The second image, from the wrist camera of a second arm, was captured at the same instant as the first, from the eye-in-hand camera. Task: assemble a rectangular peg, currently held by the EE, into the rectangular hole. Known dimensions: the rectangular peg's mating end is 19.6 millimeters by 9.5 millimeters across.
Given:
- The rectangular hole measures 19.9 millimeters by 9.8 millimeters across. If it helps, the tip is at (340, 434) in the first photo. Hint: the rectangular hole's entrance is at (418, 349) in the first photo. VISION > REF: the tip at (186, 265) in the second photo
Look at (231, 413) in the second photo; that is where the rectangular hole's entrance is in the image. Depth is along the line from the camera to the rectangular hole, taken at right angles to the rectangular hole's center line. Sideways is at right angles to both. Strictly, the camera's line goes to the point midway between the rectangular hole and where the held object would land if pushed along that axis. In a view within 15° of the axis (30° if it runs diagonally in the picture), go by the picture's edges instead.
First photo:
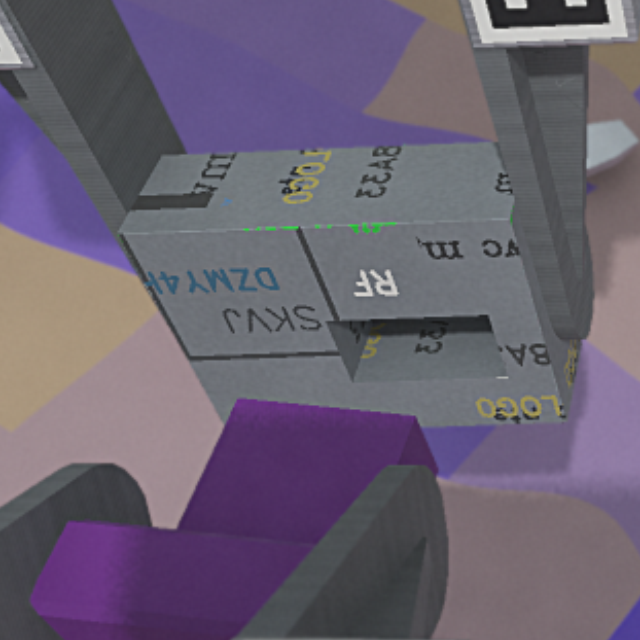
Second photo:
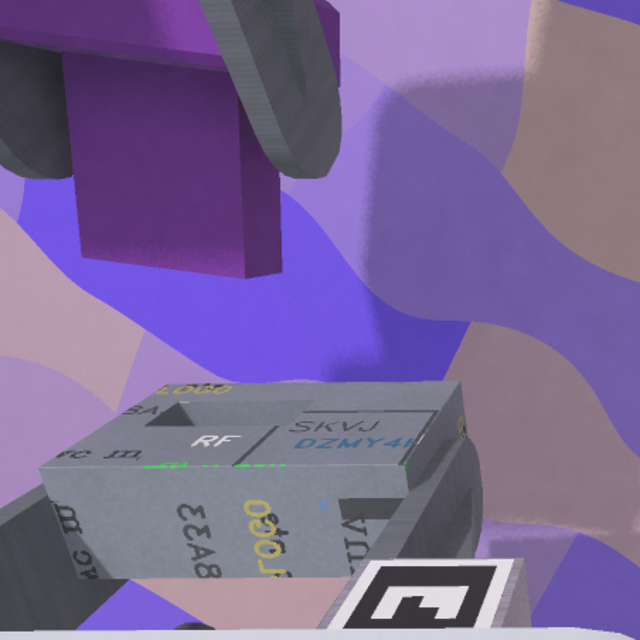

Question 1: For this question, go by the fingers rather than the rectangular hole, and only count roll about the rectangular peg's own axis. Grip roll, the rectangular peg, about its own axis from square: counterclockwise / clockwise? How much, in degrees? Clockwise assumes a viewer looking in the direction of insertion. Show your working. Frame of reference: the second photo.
Across its tip, its midline runs from (107, 255) to (264, 275)
Square in the fingers, that would run from (108, 255) to (264, 275)
So it's rolled about 0°
=> 0°
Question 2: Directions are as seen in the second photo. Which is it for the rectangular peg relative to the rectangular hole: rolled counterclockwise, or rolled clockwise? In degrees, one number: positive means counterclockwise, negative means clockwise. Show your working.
Across its tip, its midline runs from (107, 255) to (264, 275)
Matched to the rectangular hole, that would run from (104, 255) to (266, 275)
So it's rolled about 3° clockwise
=> -3
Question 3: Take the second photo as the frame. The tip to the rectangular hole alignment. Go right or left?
Right
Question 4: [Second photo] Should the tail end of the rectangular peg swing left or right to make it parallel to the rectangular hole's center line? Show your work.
Tip at (186, 265)
20 mm back along its center line: (175, 87)
If it were straight, that would be at (139, 85)
The difference has a component of 34.9 px right
At about 9.8 px/mm, that's 34.9 / 9.8 = 3.6 mm
Its tail end leans asin(3.6 / 20) = 10° that way, so its tip points left
=> Left
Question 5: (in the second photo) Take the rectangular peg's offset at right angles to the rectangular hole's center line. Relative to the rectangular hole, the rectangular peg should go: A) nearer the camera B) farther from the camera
B
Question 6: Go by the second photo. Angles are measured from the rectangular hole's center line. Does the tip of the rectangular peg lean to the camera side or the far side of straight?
It leans to the camera side, by 3°.
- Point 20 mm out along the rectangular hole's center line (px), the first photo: (383, 463)
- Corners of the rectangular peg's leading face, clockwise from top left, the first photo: (237, 397), (415, 415), (439, 469), (270, 452)
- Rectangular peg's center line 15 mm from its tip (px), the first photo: (294, 547)
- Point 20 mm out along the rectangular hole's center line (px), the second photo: (195, 268)
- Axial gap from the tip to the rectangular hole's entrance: 21.7 mm
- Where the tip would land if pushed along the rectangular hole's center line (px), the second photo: (228, 429)
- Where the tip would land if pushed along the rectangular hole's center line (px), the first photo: (383, 309)
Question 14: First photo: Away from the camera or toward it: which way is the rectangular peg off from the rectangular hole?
toward
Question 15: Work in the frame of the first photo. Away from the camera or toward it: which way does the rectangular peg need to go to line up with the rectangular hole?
away
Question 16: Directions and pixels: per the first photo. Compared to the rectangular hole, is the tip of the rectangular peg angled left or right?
Right.
